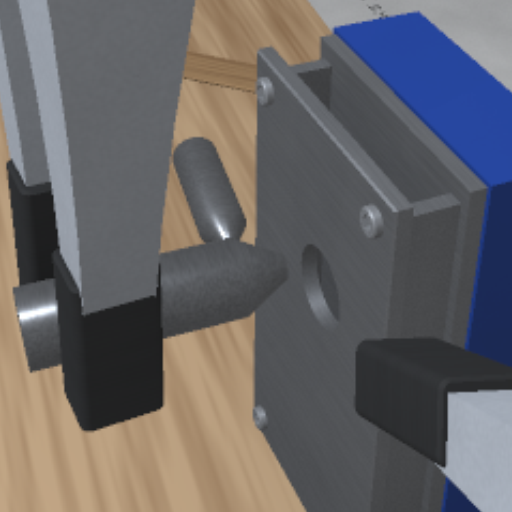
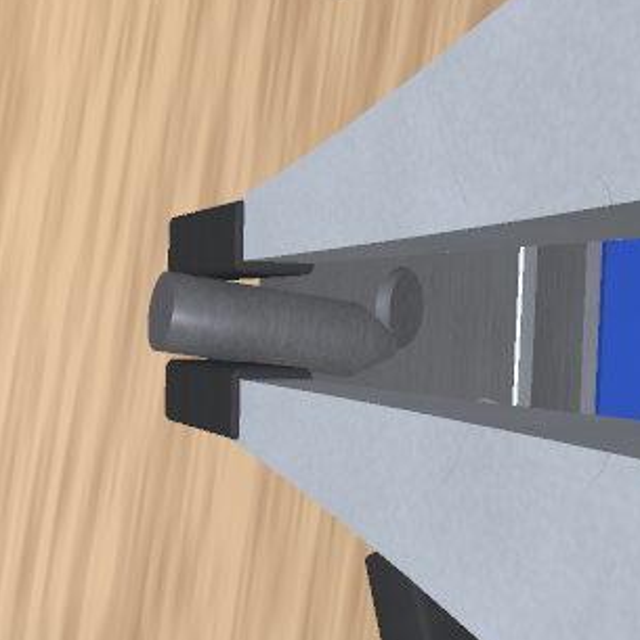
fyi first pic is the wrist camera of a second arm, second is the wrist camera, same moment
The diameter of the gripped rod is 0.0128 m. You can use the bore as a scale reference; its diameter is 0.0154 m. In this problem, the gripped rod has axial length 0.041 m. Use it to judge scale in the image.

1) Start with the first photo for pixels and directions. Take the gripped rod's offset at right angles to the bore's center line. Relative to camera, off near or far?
Near
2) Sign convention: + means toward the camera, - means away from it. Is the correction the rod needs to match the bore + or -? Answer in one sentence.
The correction is -.
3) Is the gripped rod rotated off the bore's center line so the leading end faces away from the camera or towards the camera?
Towards
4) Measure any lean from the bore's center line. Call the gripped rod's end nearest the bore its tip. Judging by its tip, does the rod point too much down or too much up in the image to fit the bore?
down
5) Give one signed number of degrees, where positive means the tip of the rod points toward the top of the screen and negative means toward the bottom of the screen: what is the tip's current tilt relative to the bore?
-2
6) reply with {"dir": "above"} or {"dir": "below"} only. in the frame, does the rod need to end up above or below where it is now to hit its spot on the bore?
{"dir": "below"}
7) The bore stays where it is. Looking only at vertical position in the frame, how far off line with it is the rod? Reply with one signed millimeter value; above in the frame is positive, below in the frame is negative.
+4.9 mm
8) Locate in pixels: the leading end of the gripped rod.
[284, 266]
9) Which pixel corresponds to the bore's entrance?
[320, 287]
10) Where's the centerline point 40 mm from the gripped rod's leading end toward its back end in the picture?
[29, 328]
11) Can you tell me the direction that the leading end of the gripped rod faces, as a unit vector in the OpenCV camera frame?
[0.94, -0.20, 0.29]
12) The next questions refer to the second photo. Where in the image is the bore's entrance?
[398, 307]
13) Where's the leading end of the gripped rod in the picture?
[390, 345]
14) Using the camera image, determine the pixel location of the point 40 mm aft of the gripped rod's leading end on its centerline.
[167, 311]
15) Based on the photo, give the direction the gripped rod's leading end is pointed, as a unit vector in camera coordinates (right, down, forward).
[0.95, 0.14, 0.27]
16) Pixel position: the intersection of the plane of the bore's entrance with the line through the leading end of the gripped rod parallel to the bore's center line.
[441, 348]
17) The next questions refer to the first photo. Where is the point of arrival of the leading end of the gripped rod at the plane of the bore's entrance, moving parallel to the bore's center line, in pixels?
[342, 250]
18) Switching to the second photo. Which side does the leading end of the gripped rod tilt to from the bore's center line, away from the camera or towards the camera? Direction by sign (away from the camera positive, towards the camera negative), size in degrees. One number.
-2
